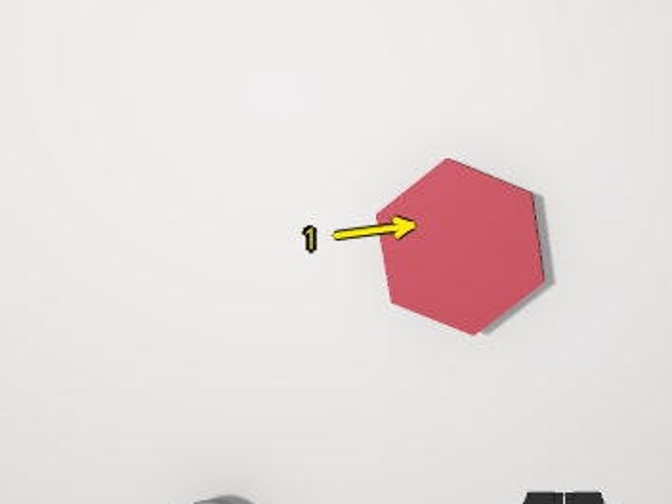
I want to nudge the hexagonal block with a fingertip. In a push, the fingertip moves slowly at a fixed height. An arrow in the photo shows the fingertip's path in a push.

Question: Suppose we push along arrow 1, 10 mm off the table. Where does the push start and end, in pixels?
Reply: From [336, 235] to [411, 225]

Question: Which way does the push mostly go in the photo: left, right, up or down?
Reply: right

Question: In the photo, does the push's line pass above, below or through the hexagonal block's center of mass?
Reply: Above it

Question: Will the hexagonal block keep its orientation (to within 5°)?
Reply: No
